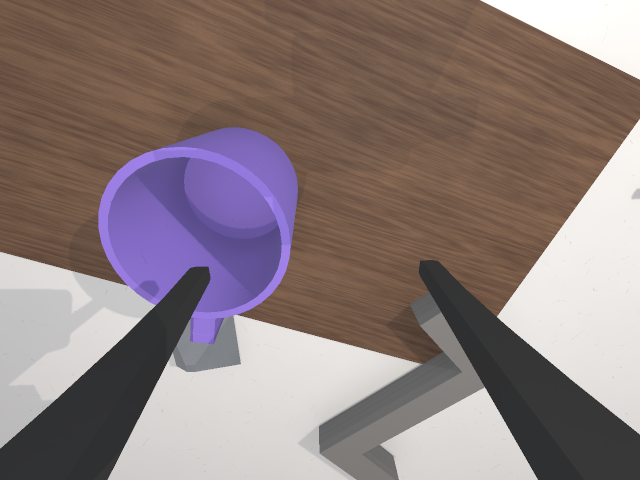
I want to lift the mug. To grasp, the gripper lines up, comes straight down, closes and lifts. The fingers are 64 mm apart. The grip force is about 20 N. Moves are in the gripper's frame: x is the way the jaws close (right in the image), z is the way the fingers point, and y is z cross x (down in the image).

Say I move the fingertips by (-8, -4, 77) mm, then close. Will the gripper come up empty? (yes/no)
no

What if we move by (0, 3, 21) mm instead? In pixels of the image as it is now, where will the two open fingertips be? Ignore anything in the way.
(227, 250) and (400, 245)

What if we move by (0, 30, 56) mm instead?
(251, 268) and (377, 265)
